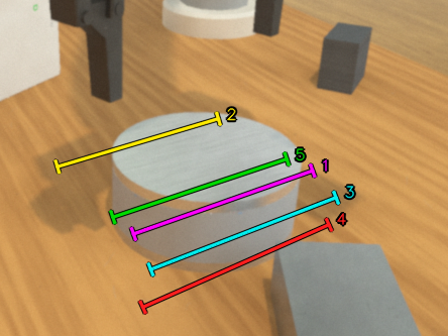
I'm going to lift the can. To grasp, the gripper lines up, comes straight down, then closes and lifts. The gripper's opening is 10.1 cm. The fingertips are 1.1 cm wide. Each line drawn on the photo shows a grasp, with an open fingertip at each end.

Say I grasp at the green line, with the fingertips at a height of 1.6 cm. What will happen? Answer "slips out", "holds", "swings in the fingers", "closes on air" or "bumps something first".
holds
